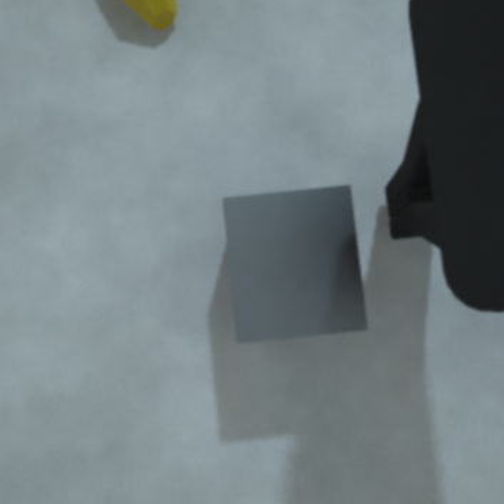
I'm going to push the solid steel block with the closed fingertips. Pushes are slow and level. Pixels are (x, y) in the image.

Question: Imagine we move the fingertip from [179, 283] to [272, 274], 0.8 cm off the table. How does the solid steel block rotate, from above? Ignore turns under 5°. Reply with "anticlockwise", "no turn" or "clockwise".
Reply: no turn
